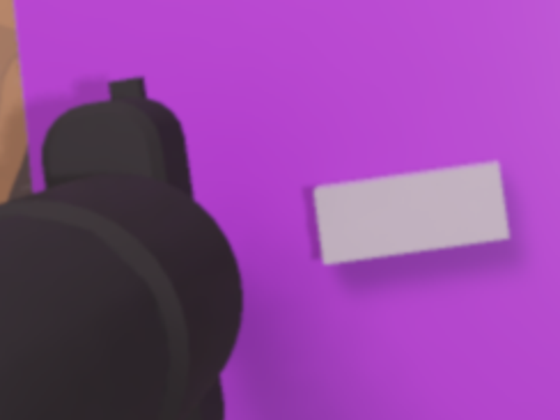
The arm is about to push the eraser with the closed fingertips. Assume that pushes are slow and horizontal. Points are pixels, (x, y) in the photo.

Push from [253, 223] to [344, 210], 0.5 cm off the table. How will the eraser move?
It slides along with almost no turn.
